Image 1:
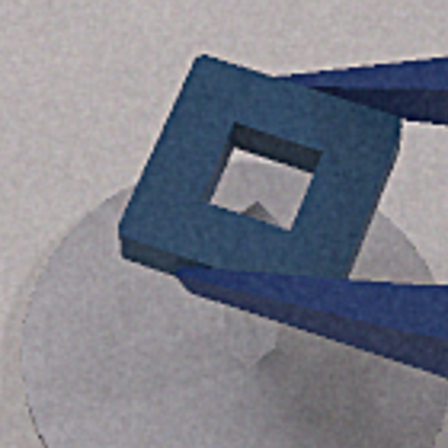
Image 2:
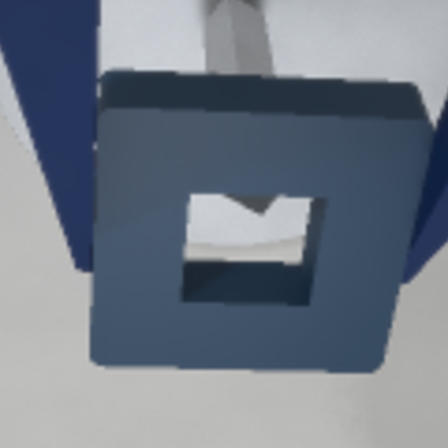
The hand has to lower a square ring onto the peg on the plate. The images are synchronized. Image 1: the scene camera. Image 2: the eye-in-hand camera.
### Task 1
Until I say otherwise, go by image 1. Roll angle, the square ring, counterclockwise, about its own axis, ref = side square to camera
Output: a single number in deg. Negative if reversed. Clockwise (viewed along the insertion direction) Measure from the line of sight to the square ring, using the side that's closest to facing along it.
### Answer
-20
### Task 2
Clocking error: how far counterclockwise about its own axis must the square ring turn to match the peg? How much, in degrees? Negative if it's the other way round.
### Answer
-29
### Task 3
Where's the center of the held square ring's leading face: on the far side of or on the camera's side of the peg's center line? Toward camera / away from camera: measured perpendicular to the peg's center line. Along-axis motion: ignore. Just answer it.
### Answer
far side
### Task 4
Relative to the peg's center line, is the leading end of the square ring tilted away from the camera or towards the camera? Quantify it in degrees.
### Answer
away, 1°
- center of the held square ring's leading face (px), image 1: (261,200)
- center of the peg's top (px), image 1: (255,225)
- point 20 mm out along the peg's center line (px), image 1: (257,182)
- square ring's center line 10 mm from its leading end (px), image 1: (261,179)
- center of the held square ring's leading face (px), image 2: (245,209)
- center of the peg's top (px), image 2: (255,184)
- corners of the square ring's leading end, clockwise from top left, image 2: (99,67), (422,81), (370,329), (89,322)
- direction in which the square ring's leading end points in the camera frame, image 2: [-0.05, -0.62, 0.78]
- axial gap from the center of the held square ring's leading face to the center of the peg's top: 8.2 mm
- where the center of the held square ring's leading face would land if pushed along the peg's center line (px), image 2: (242,182)
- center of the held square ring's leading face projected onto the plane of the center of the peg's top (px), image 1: (260,218)
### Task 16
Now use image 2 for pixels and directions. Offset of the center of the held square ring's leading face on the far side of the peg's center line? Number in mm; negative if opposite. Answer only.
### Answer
-0.7
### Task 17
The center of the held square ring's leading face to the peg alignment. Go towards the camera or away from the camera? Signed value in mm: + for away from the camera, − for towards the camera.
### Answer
0.7
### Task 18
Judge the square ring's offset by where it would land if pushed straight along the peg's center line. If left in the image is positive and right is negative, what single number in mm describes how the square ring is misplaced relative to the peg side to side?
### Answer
+2.1 mm
